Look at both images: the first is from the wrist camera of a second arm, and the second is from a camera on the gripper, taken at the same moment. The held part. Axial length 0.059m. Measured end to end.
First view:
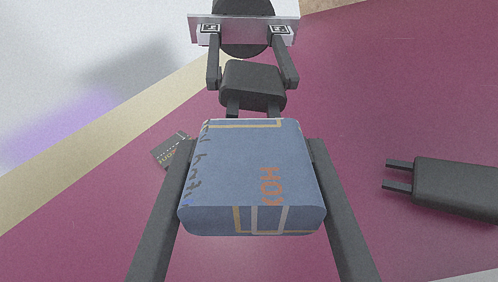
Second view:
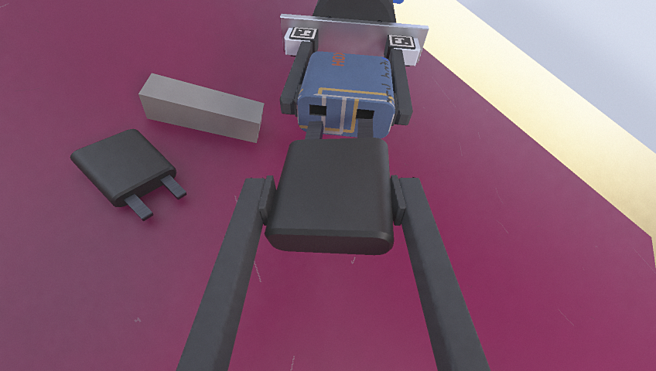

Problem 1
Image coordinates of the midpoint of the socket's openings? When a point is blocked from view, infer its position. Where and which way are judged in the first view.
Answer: (254, 130)

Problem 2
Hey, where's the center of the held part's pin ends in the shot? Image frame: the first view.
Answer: (253, 119)

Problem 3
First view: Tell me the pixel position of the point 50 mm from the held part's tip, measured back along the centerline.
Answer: (252, 76)

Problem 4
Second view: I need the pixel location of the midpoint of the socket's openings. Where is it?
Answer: (341, 112)

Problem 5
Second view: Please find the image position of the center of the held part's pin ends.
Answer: (340, 123)

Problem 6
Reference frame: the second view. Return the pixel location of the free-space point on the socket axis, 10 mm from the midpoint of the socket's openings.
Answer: (339, 126)

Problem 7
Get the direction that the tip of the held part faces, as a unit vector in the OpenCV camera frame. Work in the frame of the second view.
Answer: [0.10, -0.79, 0.61]

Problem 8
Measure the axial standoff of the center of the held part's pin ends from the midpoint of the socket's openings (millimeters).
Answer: 8.0 mm

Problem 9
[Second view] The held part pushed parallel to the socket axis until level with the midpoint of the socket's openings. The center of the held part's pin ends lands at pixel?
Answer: (341, 112)

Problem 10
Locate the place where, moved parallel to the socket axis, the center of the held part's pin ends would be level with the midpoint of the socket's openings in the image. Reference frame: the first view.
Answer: (253, 129)

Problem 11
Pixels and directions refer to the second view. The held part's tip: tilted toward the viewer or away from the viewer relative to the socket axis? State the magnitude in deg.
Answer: 0°

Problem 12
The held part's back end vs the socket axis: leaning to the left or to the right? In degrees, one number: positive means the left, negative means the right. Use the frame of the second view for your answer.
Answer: 0

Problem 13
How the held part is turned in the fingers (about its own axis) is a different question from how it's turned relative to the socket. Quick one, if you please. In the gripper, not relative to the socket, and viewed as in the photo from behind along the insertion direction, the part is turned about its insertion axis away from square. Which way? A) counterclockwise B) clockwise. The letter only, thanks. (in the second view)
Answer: A

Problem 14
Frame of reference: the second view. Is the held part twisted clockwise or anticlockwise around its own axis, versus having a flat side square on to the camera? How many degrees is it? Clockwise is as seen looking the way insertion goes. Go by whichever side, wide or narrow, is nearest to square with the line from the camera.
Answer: Anticlockwise, 10°

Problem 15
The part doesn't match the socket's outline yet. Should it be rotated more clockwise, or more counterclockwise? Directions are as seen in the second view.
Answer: It should be rotated more clockwise.

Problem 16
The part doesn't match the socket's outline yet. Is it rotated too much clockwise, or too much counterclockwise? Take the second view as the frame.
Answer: It's rotated too much counterclockwise.
